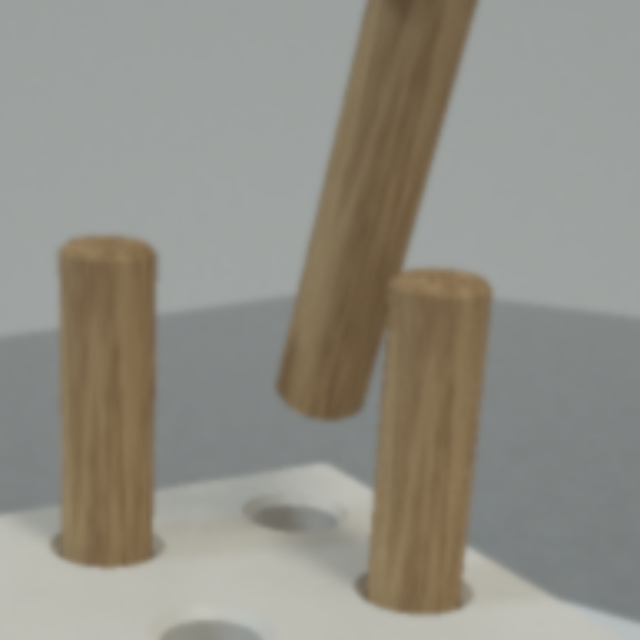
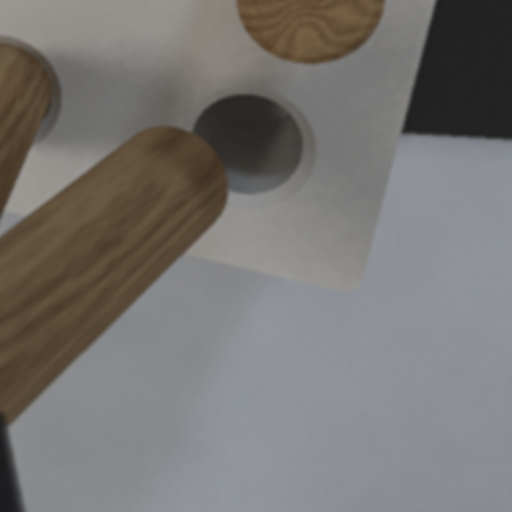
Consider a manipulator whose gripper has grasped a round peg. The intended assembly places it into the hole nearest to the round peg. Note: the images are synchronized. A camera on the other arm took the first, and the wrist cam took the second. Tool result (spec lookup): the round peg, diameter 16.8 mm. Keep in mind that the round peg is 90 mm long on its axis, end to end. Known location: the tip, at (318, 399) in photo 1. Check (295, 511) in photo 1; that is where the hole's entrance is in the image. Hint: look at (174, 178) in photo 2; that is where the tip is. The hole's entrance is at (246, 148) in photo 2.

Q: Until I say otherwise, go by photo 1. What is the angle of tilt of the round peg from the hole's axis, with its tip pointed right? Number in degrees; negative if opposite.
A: -10
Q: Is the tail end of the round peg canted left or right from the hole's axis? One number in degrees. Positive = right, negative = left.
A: 10
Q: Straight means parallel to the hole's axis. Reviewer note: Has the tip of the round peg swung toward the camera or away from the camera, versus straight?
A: The tip has swung 14° away from the camera.
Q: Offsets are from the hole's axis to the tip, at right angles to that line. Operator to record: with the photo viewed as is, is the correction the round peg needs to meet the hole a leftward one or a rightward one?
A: Leftward
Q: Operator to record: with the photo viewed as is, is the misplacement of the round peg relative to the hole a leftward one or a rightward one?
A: Rightward
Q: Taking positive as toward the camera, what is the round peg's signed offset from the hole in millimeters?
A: +10.3 mm
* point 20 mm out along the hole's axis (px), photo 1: (300, 415)
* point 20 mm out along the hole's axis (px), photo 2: (244, 195)
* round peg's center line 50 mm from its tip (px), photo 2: (29, 303)
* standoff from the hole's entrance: 2.66 cm
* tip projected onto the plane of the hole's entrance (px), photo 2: (184, 118)
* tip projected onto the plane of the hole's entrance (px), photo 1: (310, 532)
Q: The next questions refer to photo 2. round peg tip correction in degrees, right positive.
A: -17
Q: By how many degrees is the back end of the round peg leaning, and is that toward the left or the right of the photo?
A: 17°, toward the left.
